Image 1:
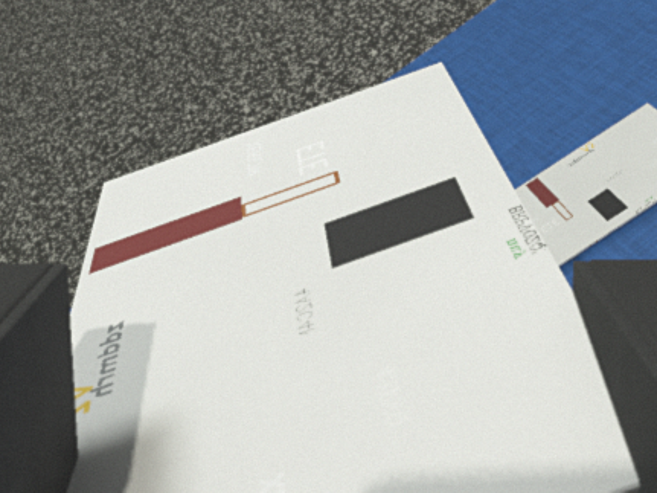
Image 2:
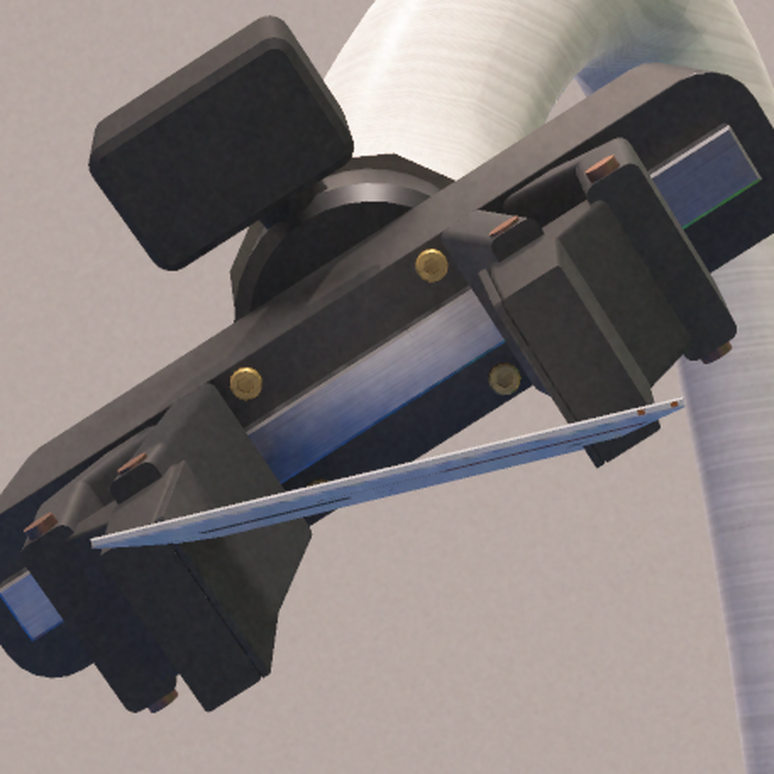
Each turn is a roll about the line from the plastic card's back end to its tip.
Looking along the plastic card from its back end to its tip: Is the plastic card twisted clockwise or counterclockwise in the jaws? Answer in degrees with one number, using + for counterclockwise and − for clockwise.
19
